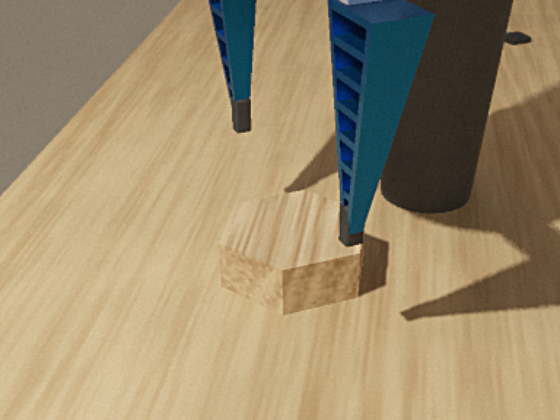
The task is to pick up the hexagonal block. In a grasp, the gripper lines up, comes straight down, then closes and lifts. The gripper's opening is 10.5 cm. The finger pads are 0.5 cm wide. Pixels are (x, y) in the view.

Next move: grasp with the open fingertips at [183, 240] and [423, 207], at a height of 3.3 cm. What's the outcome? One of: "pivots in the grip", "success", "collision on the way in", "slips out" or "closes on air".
closes on air
